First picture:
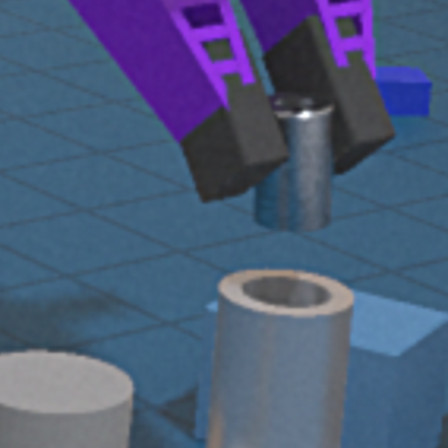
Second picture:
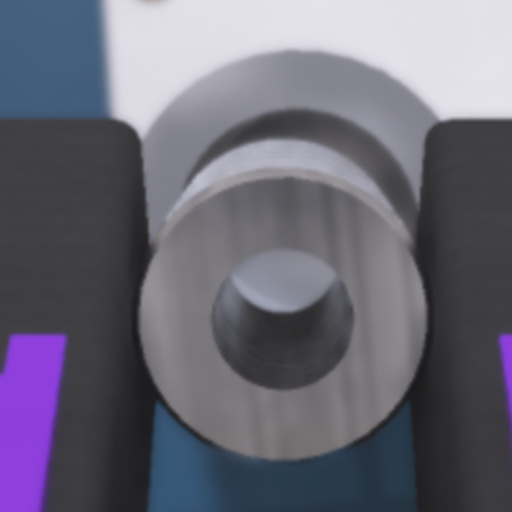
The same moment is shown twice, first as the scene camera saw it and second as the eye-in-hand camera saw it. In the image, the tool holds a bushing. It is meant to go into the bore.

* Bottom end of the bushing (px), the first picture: (292, 219)
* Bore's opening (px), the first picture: (286, 291)
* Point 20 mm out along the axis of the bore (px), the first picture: (295, 191)
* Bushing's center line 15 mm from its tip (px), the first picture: (294, 143)
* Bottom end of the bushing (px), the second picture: (282, 257)
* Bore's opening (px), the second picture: (297, 232)
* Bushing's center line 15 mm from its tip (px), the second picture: (282, 294)
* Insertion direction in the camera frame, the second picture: [0.07, -0.15, 0.99]
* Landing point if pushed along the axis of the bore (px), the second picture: (296, 234)
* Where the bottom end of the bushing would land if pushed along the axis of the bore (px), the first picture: (286, 291)
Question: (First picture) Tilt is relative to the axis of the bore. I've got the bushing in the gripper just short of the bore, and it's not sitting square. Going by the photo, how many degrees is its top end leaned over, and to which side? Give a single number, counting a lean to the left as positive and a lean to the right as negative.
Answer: 4°
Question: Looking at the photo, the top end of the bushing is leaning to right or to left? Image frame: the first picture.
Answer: left
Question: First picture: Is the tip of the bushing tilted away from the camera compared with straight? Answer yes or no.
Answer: yes
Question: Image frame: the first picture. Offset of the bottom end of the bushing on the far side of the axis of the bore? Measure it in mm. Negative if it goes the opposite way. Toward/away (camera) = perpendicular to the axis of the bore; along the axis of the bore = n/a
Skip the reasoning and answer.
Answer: 0.1
